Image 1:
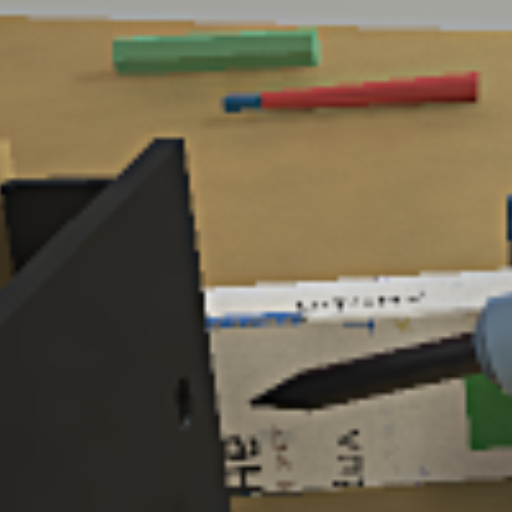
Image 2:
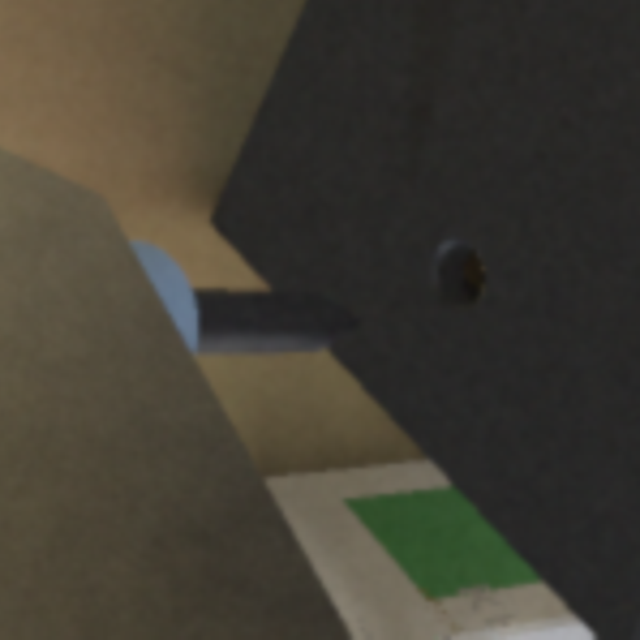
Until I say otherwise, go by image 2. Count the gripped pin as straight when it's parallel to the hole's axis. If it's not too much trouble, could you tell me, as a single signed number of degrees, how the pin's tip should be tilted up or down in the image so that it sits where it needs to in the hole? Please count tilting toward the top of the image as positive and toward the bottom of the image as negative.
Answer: -2°

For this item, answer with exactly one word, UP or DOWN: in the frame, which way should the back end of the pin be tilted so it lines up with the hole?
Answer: UP

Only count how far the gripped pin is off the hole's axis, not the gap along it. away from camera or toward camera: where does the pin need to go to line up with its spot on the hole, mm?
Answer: toward camera, 6.0 mm

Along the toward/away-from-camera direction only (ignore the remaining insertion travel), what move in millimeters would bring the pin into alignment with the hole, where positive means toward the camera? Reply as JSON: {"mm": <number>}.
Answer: {"mm": 6.0}

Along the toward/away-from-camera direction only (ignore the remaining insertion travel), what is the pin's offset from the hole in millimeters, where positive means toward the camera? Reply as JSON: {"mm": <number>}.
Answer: {"mm": -6.0}

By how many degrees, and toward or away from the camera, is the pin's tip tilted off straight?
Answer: 14 degrees, away from the camera.

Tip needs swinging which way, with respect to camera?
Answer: Toward the camera.

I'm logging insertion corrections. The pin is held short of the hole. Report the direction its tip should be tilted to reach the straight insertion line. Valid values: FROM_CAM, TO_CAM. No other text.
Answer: TO_CAM

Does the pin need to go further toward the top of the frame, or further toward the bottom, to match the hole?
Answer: Further toward the top

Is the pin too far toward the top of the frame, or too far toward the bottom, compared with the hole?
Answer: Too far toward the bottom

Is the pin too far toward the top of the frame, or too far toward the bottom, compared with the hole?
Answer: Too far toward the bottom
